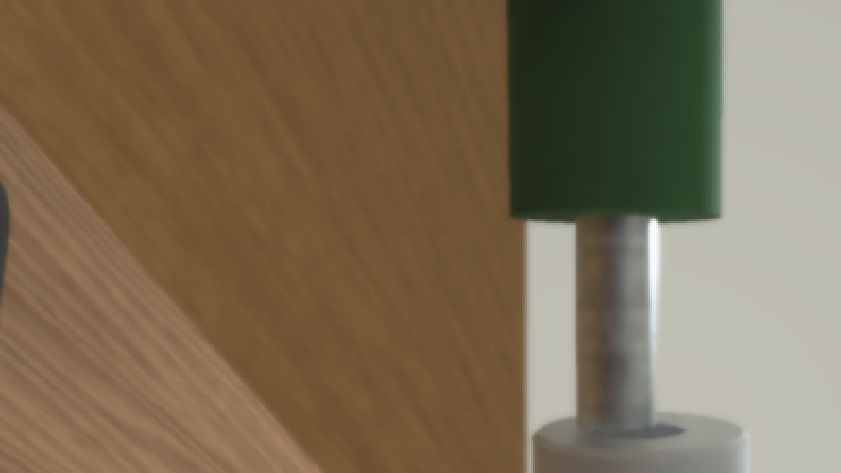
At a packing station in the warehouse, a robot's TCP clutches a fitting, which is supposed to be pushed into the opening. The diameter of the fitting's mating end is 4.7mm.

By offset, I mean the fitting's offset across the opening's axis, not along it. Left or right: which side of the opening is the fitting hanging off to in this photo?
left

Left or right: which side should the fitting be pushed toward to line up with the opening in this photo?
right

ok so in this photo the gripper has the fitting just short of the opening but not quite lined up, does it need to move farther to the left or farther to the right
farther to the right

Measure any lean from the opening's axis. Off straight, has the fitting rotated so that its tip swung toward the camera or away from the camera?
Toward the camera

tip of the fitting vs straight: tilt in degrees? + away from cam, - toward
-6°

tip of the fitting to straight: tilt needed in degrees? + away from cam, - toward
+6°

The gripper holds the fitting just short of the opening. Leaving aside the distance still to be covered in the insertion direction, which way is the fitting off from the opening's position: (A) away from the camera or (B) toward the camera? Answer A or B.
B

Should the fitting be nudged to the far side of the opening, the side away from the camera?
Yes
